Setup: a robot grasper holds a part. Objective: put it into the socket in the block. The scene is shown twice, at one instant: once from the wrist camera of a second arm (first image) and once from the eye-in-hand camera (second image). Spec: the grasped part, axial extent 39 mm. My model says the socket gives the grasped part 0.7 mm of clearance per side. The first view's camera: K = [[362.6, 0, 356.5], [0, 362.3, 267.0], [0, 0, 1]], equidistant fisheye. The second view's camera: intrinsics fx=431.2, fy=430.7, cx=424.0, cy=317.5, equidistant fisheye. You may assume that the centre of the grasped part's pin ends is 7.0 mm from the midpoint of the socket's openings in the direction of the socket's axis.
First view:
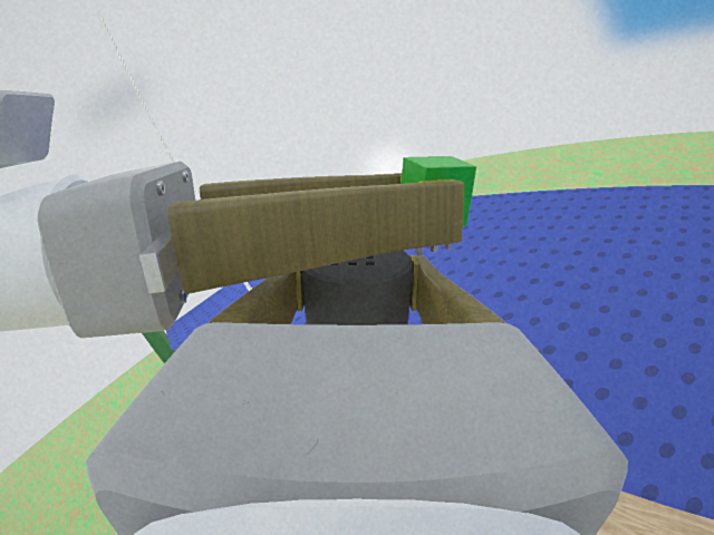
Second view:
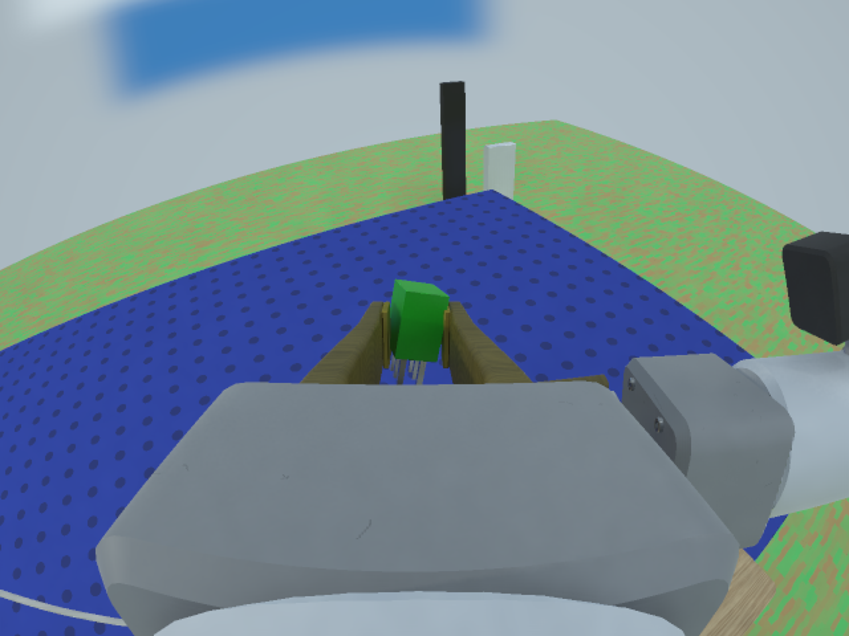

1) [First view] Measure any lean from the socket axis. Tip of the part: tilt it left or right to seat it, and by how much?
Right by 3.0°
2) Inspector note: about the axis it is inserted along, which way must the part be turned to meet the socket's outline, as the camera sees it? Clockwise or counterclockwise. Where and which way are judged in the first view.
clockwise
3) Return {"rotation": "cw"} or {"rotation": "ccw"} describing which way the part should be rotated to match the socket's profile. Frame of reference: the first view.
{"rotation": "cw"}
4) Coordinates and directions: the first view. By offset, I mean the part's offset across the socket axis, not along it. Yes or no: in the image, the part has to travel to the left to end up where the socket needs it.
Yes
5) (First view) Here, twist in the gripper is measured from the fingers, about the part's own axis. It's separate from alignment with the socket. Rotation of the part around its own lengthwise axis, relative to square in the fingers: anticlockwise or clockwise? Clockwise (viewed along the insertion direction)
Anticlockwise
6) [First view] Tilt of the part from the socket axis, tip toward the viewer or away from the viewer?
Away
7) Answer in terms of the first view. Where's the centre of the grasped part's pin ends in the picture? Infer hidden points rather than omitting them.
(428, 247)
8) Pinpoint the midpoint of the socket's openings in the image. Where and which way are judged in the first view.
(352, 259)
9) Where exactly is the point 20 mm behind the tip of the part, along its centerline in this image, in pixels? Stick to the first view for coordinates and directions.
(434, 205)
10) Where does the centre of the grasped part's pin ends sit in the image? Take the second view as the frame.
(405, 377)
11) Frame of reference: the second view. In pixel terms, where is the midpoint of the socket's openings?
(377, 428)
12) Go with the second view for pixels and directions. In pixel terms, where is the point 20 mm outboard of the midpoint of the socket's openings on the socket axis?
(378, 377)
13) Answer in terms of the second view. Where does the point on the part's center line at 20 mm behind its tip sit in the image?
(412, 332)
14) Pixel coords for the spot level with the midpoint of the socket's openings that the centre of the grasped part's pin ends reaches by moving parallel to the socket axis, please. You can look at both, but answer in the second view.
(404, 392)
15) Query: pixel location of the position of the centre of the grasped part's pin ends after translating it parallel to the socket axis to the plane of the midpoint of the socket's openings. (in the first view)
(427, 261)
